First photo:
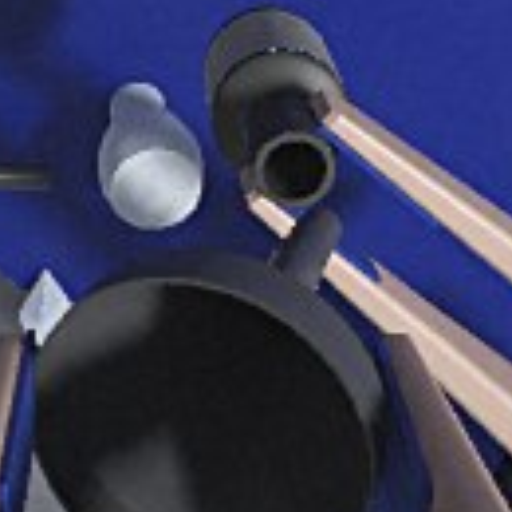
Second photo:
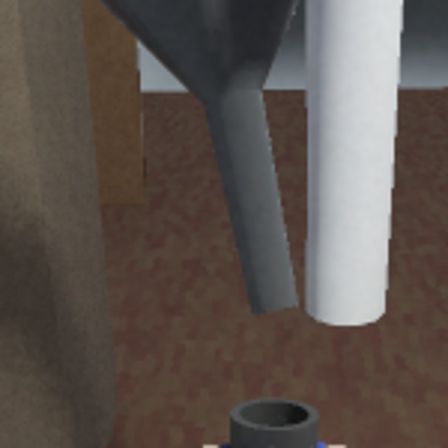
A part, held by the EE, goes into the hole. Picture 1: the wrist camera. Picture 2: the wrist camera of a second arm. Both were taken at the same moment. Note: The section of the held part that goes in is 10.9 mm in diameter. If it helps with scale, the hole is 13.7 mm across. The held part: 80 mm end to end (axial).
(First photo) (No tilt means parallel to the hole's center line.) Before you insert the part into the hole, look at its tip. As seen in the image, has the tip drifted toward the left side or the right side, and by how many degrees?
The right side, 18 degrees

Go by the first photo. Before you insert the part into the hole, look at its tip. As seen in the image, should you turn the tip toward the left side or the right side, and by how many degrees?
The left side, 18 degrees

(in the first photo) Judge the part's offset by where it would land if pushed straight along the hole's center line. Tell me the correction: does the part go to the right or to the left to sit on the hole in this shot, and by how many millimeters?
To the left, 1.7 millimeters

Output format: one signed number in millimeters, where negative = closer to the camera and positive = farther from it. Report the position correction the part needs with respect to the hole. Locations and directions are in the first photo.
-3.8

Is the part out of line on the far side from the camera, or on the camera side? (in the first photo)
On the far side from the camera, 3.8 mm.

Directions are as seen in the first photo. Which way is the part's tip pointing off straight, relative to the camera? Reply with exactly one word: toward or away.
away
